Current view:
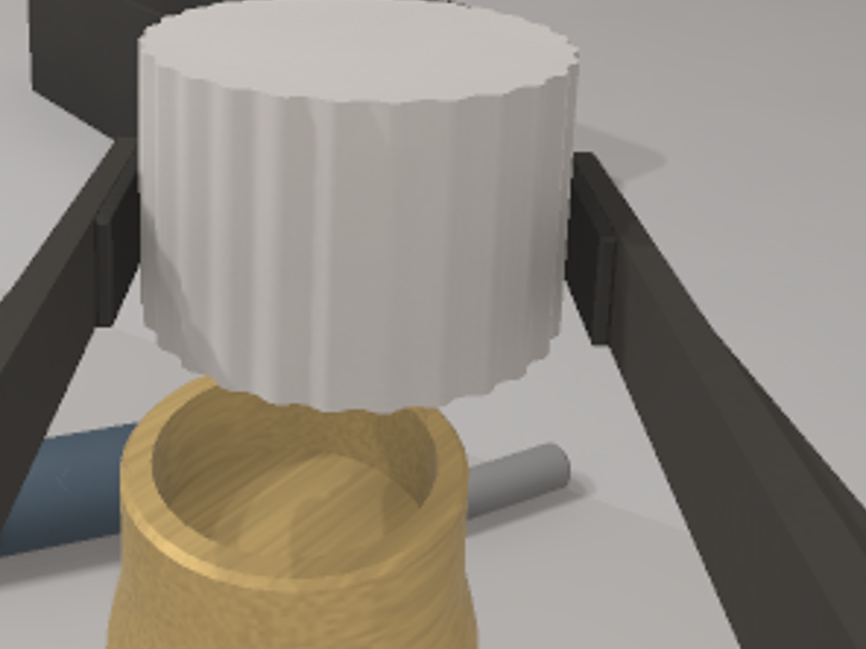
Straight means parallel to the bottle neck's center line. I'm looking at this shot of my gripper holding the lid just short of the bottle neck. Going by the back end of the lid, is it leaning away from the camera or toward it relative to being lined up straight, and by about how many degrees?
Away from the camera, 2°

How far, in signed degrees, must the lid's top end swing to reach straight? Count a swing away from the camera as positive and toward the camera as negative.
-2°

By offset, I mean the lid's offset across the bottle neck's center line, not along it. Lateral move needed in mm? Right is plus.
-6.5 mm

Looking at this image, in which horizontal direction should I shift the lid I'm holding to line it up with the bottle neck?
To the left.

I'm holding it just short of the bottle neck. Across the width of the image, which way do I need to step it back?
To the left.
